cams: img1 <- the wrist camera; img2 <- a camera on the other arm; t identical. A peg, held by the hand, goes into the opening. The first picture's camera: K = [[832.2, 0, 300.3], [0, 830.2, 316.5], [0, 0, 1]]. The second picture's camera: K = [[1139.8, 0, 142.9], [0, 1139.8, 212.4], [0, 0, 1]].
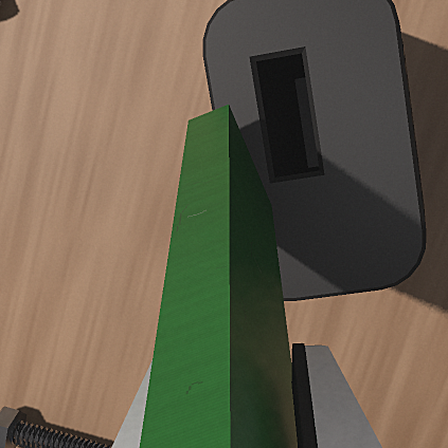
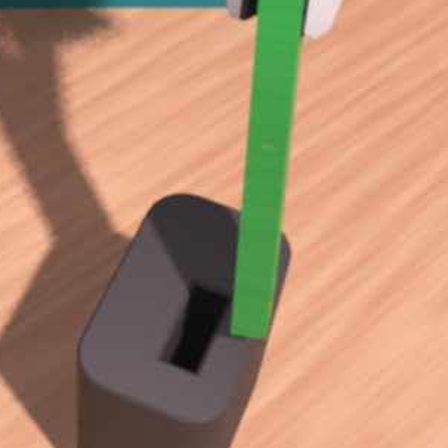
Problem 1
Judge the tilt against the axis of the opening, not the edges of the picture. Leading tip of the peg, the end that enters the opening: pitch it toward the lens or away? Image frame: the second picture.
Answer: Away
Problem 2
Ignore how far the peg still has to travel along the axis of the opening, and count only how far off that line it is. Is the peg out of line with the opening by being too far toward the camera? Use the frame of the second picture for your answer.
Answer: No
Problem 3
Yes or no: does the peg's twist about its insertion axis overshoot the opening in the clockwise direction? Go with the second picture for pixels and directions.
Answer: No
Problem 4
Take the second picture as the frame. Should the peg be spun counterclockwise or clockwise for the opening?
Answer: Clockwise
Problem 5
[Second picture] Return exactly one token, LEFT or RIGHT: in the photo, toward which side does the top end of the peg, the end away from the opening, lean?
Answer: LEFT
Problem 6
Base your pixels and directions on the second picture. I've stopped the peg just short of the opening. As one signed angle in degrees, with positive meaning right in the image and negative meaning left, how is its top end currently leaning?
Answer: -6°
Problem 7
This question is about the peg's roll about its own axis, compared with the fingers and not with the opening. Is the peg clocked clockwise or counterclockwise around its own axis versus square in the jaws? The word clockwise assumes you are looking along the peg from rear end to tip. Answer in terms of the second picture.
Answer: Counterclockwise
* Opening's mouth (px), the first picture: (287, 116)
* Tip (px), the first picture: (231, 164)
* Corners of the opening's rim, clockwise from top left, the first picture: (255, 61), (301, 52), (318, 170), (273, 177)
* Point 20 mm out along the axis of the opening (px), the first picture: (269, 113)
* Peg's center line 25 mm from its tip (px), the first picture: (231, 212)
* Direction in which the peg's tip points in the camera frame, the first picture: [-0.08, -0.48, 0.87]
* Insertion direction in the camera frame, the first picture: [0.14, -0.21, 0.97]
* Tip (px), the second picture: (254, 307)
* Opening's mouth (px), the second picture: (195, 325)
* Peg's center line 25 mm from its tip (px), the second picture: (262, 220)
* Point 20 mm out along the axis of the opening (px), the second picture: (203, 281)
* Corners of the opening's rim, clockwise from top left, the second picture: (195, 282), (230, 295), (196, 371), (159, 357)
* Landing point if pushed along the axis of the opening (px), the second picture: (251, 318)
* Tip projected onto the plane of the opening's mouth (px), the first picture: (237, 163)
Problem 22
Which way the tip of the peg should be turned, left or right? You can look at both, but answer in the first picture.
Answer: It should be turned to the right.
